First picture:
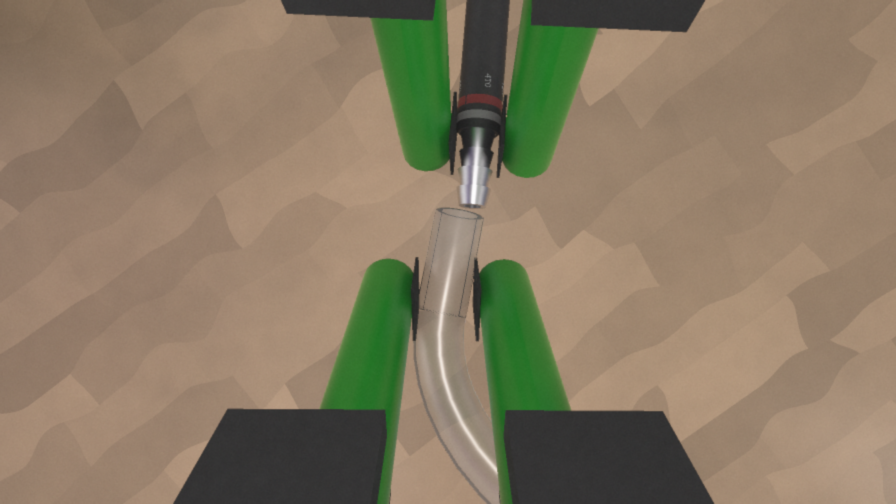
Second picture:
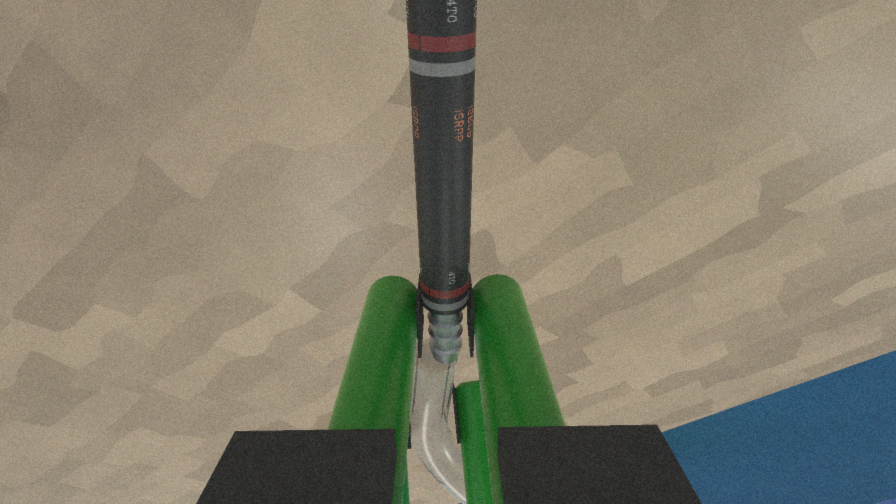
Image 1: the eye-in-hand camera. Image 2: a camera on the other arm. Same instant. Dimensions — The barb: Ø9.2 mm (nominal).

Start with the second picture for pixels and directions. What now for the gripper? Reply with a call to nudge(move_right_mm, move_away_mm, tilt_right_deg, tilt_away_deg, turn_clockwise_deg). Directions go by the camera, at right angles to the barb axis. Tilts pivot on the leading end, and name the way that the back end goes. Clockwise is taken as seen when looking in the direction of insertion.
nudge(3.2, -1.4, 6, 0, 0)
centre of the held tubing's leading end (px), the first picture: [459, 213]
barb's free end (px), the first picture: [472, 206]
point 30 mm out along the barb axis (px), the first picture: [463, 321]
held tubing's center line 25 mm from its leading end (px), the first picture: [442, 306]
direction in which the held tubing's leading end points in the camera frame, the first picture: [0.19, -0.98, 0.10]
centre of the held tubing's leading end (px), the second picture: [434, 354]
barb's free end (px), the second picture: [445, 353]
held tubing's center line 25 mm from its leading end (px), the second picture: [427, 408]
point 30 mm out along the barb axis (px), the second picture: [446, 417]
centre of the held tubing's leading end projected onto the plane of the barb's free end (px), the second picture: [434, 349]
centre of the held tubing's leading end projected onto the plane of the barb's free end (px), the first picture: [460, 206]
